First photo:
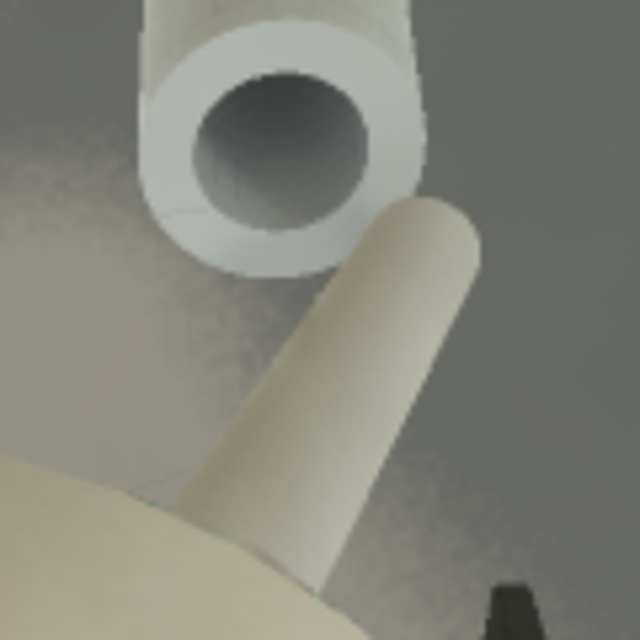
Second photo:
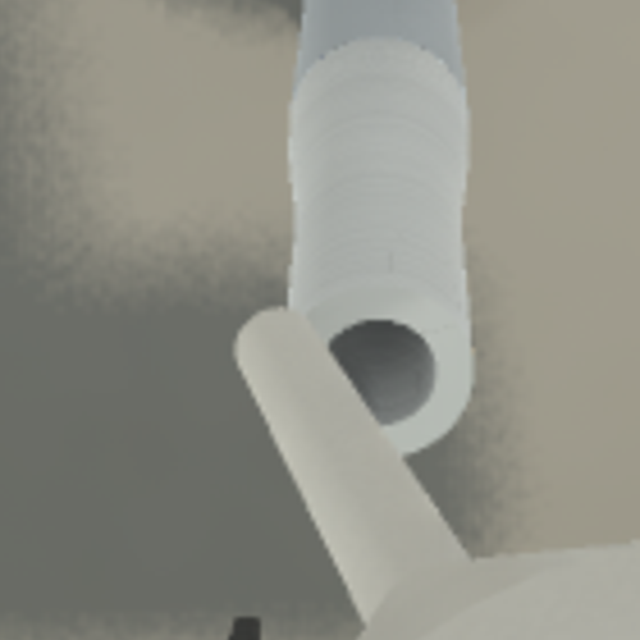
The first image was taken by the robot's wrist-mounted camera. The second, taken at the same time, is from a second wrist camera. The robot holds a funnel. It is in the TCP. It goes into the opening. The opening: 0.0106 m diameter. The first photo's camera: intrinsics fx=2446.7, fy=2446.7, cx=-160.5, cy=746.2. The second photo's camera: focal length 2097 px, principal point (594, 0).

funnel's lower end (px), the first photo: (421, 251)
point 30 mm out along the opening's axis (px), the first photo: (293, 428)
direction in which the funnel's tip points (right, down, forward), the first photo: [0.42, -0.56, 0.72]
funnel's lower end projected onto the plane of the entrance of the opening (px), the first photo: (418, 226)
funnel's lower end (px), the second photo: (274, 343)

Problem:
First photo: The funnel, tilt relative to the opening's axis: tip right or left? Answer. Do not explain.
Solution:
right

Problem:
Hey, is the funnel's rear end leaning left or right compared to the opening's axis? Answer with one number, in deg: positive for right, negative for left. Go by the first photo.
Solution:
-17.2

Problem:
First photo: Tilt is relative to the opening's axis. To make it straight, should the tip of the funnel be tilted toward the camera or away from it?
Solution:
The tip should be tilted 7.0° toward the camera.

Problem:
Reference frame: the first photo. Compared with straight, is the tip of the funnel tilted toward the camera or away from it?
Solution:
The tip is tilted 7.0° away from the camera.
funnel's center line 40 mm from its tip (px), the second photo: (425, 604)
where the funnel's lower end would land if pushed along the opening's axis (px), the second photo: (276, 328)
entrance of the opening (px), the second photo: (377, 373)

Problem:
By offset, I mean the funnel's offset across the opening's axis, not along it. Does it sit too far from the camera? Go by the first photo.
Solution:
Yes.

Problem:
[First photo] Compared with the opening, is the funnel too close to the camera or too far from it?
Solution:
Too far
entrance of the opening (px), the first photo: (280, 153)
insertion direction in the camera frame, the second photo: [-0.10, -0.29, 0.95]

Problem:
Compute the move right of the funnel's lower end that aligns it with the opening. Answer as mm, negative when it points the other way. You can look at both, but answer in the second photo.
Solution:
9.2

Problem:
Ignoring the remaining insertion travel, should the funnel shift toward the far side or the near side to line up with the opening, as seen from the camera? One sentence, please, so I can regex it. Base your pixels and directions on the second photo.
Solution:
It should shift toward the far side.
